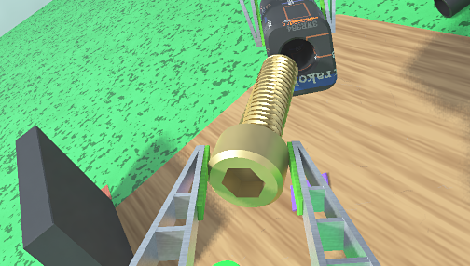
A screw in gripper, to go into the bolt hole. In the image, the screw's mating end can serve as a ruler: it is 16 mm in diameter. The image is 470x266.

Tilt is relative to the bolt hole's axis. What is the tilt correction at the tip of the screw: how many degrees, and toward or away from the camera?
8° away from the camera

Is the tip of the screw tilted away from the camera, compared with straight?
No

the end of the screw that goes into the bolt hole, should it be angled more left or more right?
left

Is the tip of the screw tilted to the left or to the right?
The tip is tilted to the right.

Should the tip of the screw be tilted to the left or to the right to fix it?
The tip should be tilted to the left.

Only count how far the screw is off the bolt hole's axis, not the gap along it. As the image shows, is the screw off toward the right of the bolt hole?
No

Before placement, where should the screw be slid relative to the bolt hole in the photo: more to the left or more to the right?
It should be slid more to the right.

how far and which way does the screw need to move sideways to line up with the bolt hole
8.8 mm right
